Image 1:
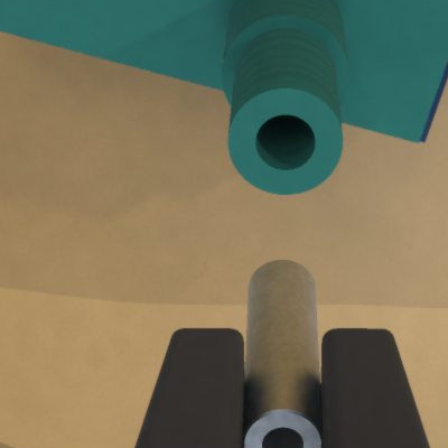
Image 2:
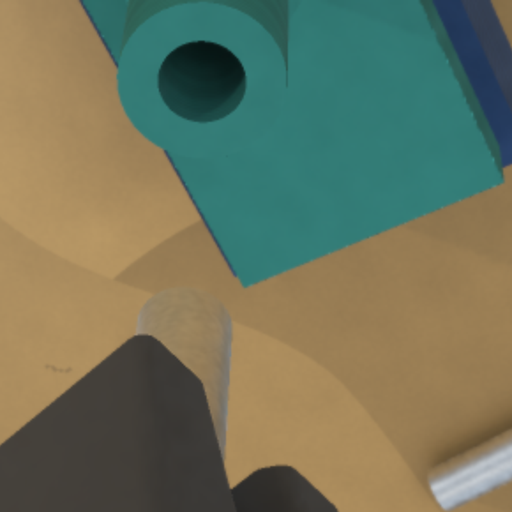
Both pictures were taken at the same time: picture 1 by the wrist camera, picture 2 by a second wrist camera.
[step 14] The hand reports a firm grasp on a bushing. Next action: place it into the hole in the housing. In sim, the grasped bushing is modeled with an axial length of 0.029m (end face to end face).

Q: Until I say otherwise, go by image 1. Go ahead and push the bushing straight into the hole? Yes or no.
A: Yes. It's lined up and straight, so guide it straight in.
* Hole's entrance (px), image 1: (285, 142)
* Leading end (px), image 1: (281, 289)
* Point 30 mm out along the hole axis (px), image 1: (285, 239)
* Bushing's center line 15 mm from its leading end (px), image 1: (282, 361)
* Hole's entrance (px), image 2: (202, 82)
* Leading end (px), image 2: (184, 327)
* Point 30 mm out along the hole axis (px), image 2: (187, 244)
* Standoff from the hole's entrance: 42.3 mm
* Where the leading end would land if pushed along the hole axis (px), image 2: (205, 84)
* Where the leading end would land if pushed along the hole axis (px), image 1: (282, 143)
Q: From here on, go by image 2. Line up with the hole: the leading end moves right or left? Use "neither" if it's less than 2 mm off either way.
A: neither
